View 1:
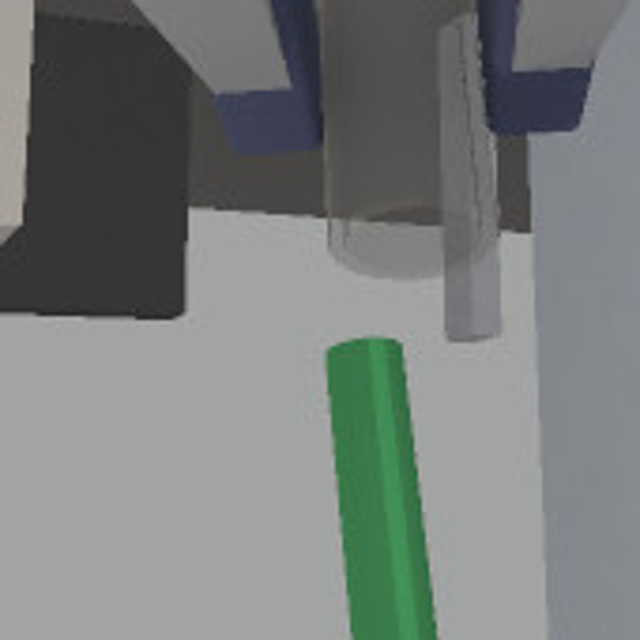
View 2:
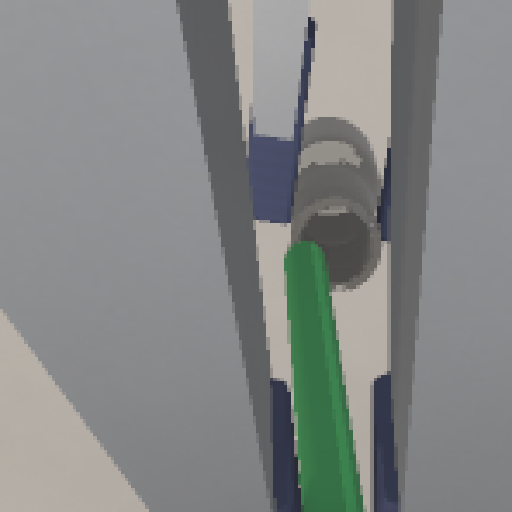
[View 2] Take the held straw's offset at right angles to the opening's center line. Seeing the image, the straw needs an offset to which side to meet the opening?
The right
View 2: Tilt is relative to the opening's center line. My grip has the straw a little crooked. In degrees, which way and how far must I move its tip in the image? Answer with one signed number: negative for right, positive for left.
-2.1°
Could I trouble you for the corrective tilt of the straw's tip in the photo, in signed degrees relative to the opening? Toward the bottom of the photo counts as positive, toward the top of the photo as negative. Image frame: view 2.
+5.0°
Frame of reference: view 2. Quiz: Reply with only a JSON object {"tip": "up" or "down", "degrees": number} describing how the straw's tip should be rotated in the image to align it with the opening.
{"tip": "down", "degrees": 5.0}
